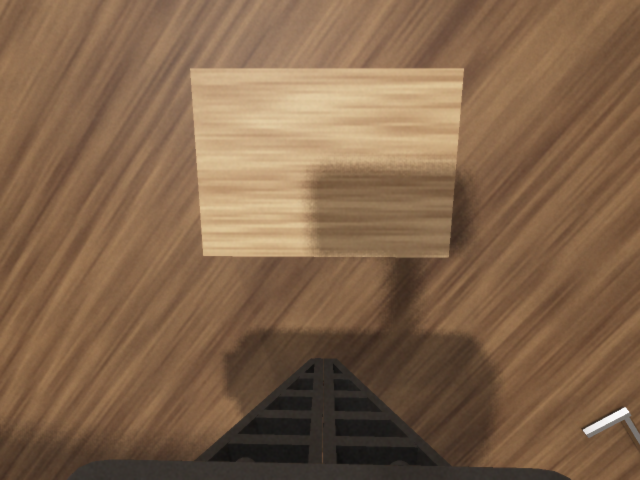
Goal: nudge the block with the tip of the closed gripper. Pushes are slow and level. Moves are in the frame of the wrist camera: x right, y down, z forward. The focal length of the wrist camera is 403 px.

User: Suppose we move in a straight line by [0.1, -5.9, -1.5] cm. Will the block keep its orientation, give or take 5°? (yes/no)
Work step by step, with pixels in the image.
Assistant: The push goes from [323, 365] to [328, 213].
In the image, it goes mostly up.
The center of mass is at [325, 164].
The push's line passes through the center of mass.
Pushing up, through the center of mass, slides it with almost no turn.
Answer: yes

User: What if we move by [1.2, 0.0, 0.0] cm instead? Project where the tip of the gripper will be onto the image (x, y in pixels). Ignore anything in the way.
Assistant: [354, 365]
